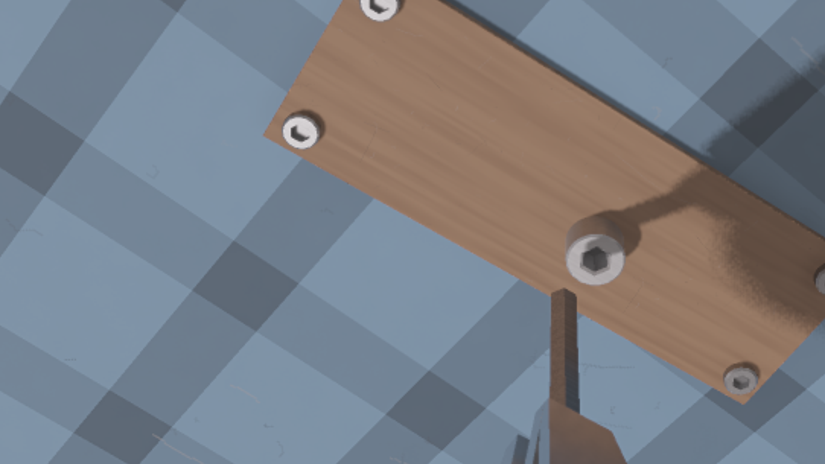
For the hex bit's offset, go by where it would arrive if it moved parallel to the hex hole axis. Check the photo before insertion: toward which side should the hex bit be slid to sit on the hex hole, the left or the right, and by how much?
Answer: The right, 6.1 mm
